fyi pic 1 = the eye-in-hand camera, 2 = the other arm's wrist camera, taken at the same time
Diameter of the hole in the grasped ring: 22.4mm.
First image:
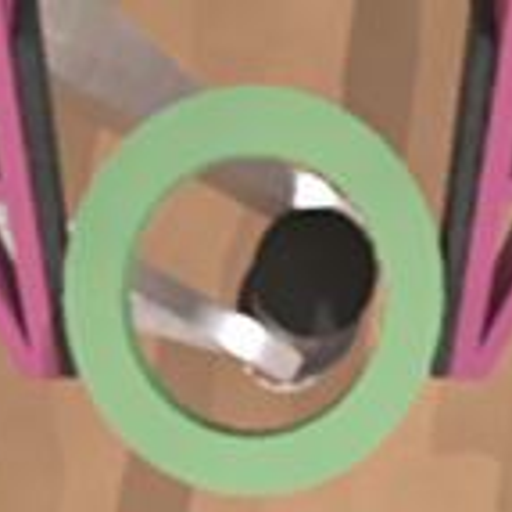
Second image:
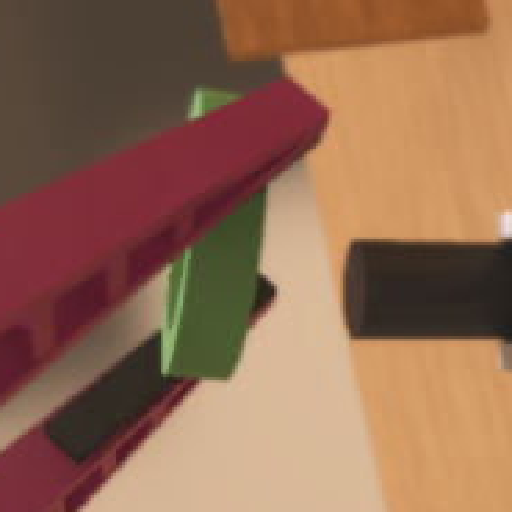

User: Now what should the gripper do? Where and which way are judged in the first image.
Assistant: Swing the grasped ring's rear end 3.2 deg right and 5.2 deg up in the image, pivoting on its leading end. Move the grasped ring 5.6 mm right. Then slide it straight on.
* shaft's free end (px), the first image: (314, 272)
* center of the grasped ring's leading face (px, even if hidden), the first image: (256, 298)
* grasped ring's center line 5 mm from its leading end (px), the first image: (253, 299)
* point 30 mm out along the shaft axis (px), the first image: (328, 237)
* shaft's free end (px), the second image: (353, 289)
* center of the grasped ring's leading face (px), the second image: (243, 240)
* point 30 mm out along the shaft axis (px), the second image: (90, 287)
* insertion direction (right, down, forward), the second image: [0.96, 0.01, 0.29]
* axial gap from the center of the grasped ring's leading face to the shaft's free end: 13.5 mm
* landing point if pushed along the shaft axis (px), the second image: (360, 242)
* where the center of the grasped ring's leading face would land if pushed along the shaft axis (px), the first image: (256, 308)
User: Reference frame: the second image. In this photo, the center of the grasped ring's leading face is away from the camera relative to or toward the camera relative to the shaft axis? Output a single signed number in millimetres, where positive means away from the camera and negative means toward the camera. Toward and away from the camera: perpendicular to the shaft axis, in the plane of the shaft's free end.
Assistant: -3.3
